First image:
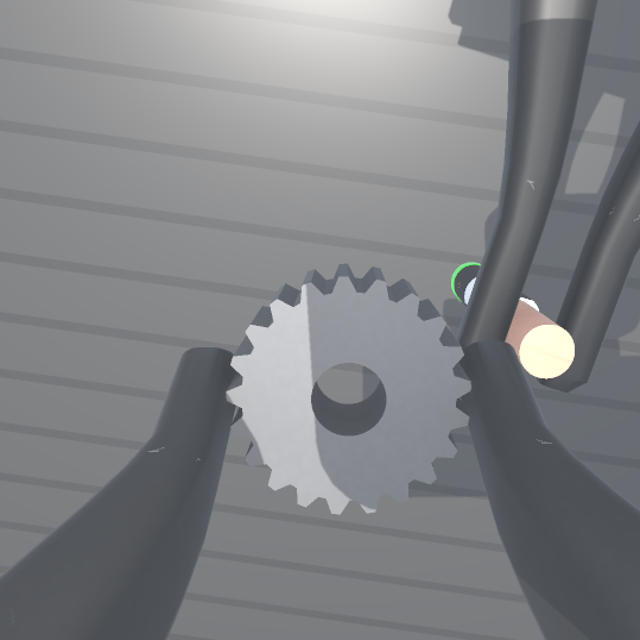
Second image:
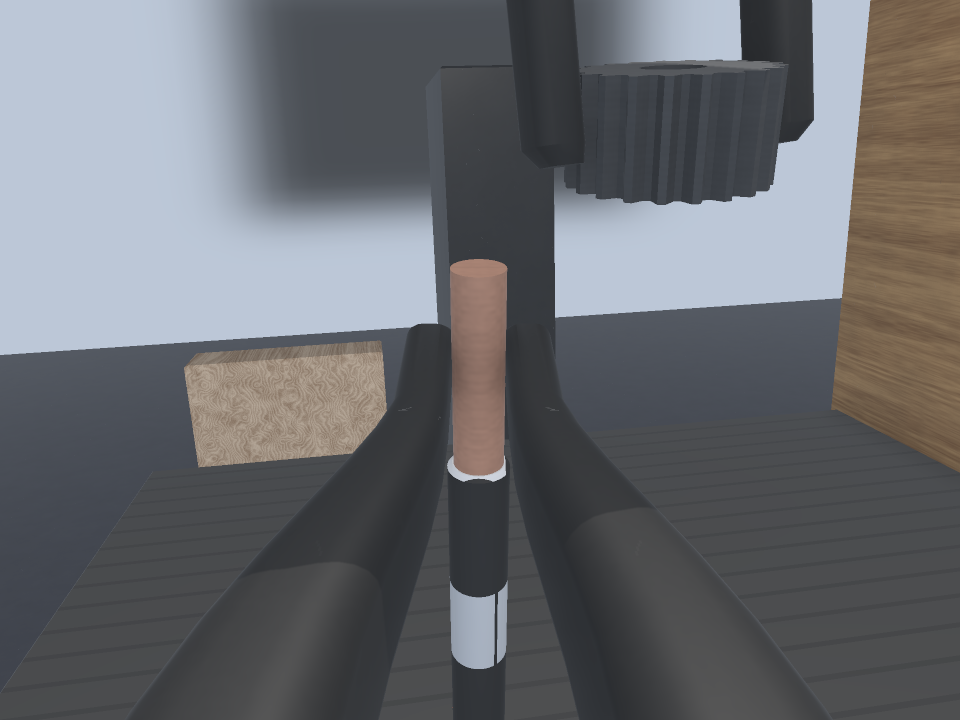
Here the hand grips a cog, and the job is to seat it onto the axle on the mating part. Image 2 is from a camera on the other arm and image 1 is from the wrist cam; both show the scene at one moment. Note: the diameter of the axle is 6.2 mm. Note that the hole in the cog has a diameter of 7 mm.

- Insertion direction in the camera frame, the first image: [0.04, -0.24, 0.97]

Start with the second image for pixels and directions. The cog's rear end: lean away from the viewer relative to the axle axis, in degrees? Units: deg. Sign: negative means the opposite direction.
0
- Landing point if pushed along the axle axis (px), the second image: (658, 247)
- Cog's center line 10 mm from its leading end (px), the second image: (671, 86)
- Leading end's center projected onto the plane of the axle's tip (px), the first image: (350, 358)

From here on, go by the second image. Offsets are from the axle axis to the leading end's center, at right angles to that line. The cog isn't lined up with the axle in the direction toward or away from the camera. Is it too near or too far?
Too far

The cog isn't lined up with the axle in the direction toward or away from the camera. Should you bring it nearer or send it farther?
Nearer
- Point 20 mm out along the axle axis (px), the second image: (478, 69)
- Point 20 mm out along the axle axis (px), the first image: (589, 390)
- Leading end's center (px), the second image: (665, 181)

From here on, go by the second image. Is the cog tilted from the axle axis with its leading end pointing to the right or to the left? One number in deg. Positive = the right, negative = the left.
2

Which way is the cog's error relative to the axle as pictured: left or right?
Right

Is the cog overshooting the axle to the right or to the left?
right
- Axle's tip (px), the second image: (478, 267)
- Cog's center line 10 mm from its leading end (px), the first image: (348, 394)
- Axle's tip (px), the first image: (547, 351)
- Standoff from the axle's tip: 0.78 cm
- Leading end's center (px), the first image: (348, 372)

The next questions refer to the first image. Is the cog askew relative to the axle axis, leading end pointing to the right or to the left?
Left

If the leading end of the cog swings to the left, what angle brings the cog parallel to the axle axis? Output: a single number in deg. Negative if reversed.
-2
